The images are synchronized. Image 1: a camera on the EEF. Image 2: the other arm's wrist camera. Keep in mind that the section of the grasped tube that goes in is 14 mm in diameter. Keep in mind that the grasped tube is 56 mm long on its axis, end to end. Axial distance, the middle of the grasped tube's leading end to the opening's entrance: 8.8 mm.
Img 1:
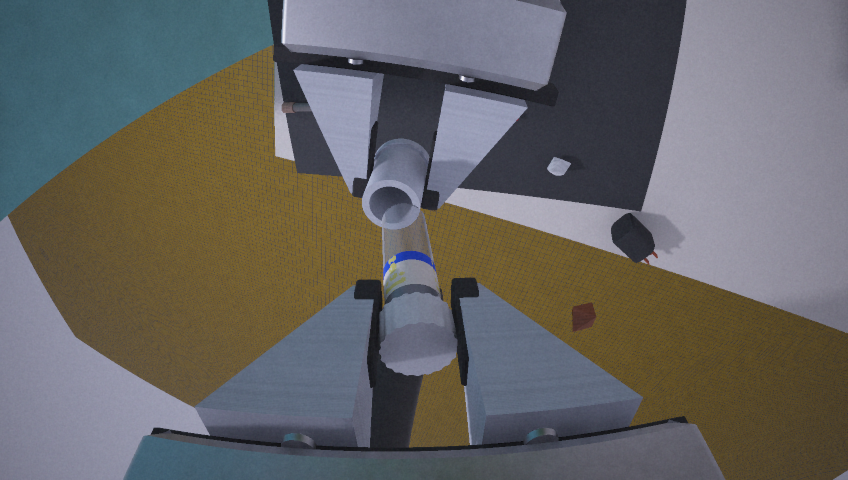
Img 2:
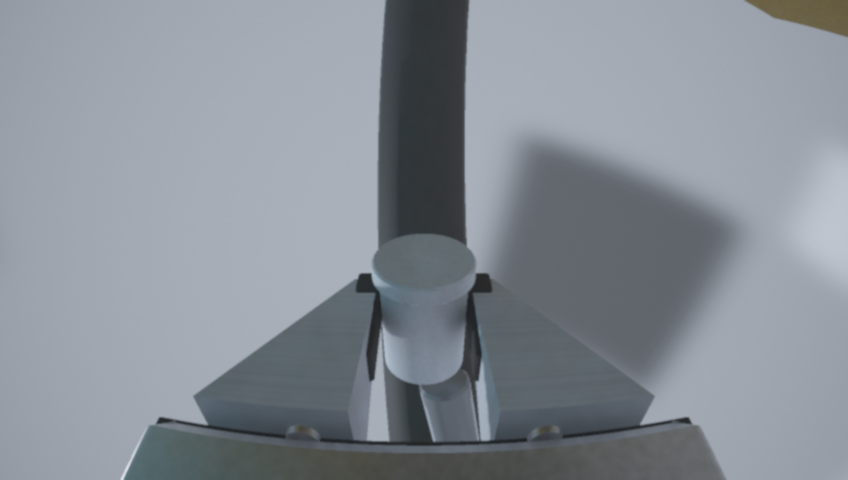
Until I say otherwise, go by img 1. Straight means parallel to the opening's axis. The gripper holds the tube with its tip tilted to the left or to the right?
The tip is tilted to the left.

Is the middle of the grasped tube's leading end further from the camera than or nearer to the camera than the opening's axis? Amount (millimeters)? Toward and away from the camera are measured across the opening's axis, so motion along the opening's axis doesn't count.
nearer, 1.5 mm

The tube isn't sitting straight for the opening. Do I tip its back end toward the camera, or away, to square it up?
Away
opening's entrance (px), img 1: x=390, y=205
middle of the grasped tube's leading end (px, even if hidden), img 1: x=403, y=220
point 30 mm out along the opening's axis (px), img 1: x=374, y=263
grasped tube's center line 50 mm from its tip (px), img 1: x=416, y=332
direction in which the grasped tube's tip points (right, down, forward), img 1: [-0.10, -0.54, 0.83]
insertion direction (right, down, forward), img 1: [0.09, -0.61, 0.79]
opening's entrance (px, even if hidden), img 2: x=424, y=355
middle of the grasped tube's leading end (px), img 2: x=443, y=380
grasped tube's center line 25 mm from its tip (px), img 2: x=455, y=437
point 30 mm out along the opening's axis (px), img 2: x=424, y=422
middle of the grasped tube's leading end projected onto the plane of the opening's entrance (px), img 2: x=444, y=358
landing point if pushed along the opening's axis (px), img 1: x=406, y=205
